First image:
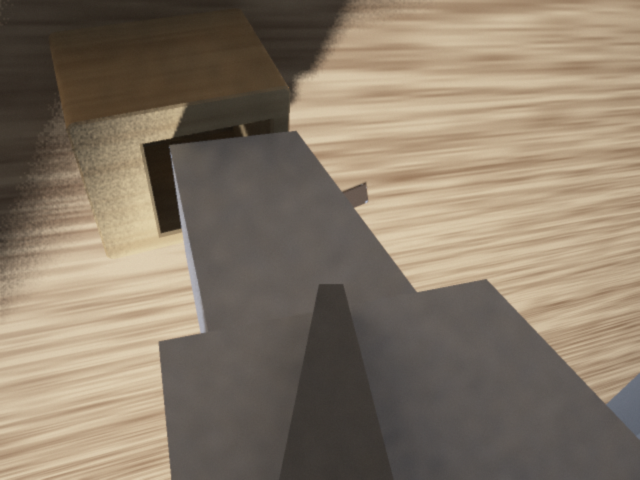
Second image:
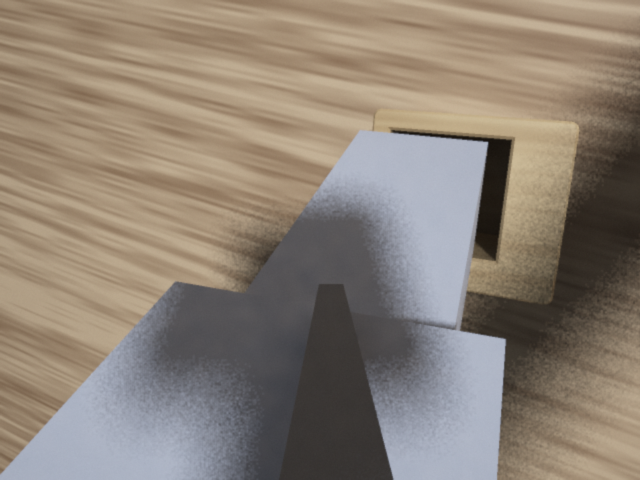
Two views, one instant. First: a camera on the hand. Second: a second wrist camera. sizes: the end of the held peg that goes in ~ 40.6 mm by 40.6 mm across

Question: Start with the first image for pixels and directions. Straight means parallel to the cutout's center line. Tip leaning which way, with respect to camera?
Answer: Away from the camera.

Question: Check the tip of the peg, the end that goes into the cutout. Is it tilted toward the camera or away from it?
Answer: Away from it

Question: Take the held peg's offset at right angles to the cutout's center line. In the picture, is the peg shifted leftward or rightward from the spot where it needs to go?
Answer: It's shifted rightward.

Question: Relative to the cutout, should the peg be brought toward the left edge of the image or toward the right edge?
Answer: It should be brought toward the left edge.

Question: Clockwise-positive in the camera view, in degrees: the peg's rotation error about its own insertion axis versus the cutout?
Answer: 1.9°

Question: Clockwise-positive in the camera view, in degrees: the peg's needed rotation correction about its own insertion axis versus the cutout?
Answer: -1.9°

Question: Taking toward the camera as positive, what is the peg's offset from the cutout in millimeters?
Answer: -2.1 mm

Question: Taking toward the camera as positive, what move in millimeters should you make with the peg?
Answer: 2.1 mm
